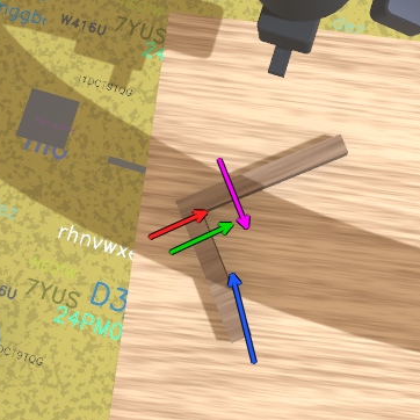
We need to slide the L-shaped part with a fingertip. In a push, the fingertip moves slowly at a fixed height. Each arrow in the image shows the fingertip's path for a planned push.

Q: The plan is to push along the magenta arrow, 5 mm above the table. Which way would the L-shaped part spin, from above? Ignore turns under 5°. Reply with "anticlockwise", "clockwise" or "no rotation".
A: no rotation
